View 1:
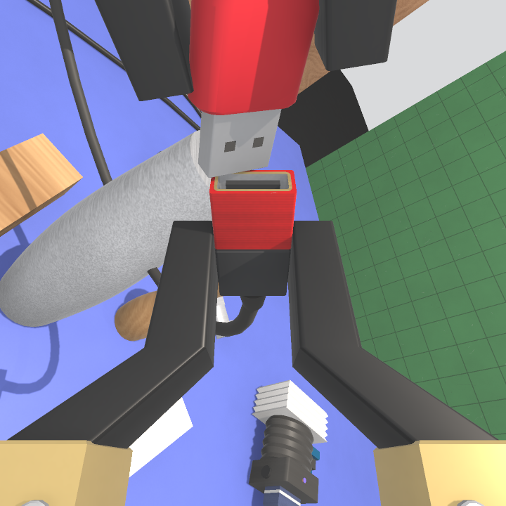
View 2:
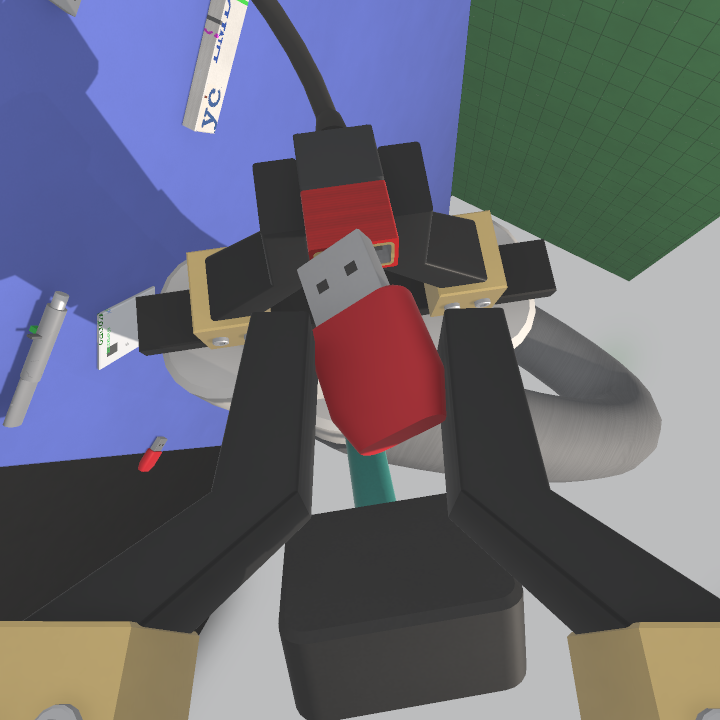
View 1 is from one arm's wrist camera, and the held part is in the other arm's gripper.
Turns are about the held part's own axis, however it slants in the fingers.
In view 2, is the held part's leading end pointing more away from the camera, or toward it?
away
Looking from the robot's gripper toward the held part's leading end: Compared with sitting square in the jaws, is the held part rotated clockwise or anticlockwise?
anticlockwise
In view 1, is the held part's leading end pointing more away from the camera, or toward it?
away
